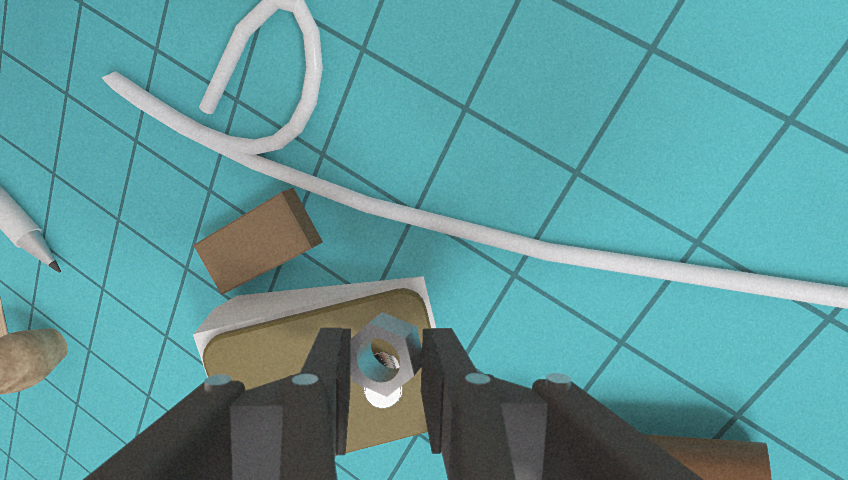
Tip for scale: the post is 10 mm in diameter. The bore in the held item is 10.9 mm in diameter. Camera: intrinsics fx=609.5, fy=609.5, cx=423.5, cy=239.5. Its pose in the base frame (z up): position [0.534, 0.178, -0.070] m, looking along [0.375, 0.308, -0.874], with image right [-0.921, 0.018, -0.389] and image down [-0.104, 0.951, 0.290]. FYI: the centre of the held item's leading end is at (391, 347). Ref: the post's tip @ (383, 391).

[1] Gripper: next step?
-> Swing the held item's back end 23.0 deg right, pivoting on its leading end. Shift the held item 2.8 mm left and 14.9 mm farther from the camera. Then guide it straight on.
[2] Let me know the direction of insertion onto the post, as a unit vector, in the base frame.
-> [0.46, 0.11, -0.88]
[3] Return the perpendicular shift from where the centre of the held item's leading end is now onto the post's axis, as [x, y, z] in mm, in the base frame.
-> [1.4, 14.8, 2.6]
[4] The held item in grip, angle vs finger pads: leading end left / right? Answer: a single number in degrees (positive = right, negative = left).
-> 23.0
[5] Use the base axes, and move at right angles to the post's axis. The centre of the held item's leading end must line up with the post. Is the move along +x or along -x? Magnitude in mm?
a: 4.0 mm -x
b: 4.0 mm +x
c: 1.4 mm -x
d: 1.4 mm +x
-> d
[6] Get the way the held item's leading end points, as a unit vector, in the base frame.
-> [0.08, 0.11, -0.99]
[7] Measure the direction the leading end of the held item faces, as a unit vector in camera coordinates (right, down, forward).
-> [0.31, -0.20, 0.93]
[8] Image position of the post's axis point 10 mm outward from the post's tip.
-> (383, 409)
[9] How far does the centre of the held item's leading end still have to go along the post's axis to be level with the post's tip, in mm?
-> 7.1 mm
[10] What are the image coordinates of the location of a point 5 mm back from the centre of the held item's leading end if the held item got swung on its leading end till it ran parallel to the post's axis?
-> (391, 355)
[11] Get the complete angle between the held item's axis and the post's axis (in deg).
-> 23.0
